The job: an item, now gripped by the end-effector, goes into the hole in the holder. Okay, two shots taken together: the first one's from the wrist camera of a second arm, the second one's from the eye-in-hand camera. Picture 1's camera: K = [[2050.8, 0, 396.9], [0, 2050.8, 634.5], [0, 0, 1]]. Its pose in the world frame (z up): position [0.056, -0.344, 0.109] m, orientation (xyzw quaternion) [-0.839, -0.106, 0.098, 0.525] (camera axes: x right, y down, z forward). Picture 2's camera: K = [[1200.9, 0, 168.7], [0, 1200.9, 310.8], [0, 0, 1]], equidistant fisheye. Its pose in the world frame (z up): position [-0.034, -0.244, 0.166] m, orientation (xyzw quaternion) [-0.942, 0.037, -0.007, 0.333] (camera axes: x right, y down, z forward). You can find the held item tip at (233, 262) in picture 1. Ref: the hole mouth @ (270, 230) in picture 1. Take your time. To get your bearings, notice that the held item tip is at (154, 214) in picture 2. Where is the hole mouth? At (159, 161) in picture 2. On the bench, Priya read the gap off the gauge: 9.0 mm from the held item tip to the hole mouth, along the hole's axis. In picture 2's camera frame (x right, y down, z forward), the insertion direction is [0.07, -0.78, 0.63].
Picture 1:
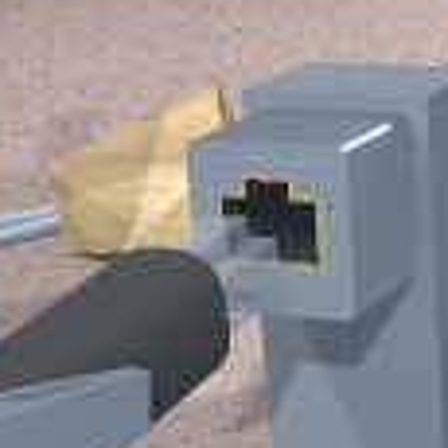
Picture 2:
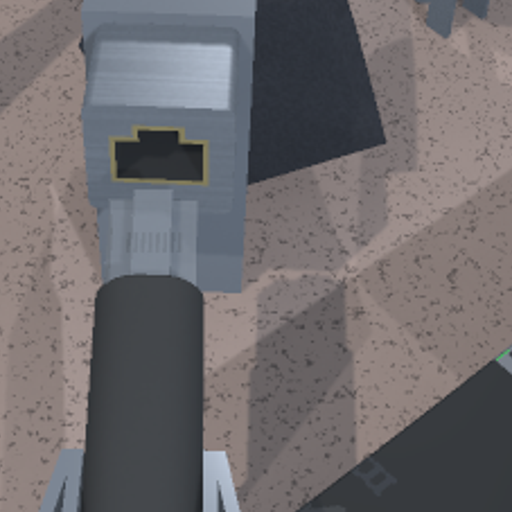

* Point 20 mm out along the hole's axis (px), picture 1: (183, 276)
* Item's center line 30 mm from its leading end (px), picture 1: (105, 363)
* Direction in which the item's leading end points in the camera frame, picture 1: [0.37, -0.48, 0.79]
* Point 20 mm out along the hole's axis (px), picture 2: (147, 269)
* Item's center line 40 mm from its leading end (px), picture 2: (143, 481)
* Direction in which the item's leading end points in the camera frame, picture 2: [0.02, -0.82, 0.57]
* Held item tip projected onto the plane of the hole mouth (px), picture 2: (159, 168)
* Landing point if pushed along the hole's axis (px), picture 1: (270, 242)
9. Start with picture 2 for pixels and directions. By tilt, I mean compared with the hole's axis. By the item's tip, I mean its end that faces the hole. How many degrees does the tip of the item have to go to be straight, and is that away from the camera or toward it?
4.0°, away from the camera
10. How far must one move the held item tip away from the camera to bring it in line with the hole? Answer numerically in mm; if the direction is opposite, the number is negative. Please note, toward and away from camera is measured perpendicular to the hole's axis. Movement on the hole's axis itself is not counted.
-1
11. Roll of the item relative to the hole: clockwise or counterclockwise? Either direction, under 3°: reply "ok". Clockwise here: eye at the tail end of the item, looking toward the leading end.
ok
